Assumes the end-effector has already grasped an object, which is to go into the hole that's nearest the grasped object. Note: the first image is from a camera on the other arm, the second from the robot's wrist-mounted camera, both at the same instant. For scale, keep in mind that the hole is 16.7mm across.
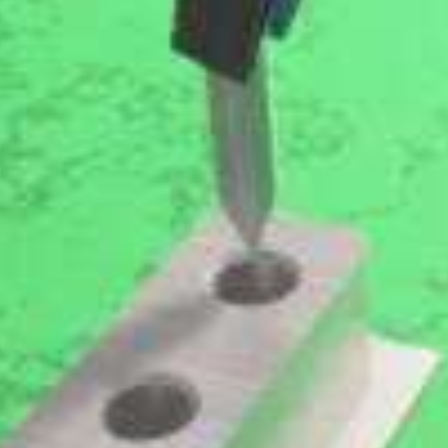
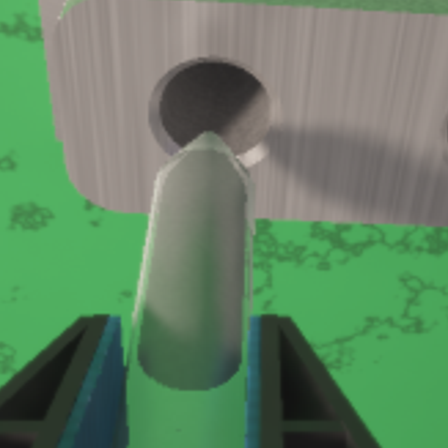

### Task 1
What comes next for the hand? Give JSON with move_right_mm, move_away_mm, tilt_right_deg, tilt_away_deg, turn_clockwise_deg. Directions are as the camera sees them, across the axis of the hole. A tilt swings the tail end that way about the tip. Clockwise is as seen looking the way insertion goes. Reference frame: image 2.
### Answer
{"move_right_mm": 0.6, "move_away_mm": 0.0, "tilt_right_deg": 0, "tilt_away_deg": 0, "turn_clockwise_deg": 0}
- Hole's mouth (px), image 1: (252, 276)
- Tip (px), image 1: (251, 247)
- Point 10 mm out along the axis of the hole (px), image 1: (249, 234)
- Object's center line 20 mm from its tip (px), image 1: (243, 158)
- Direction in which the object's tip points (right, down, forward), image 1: [0.01, 0.78, 0.62]
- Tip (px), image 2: (209, 141)
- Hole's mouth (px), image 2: (215, 117)
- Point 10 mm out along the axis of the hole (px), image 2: (212, 155)
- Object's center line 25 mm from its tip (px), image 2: (199, 255)
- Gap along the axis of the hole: 6.5 mm
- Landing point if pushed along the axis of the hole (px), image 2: (211, 117)
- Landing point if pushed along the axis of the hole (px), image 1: (254, 275)
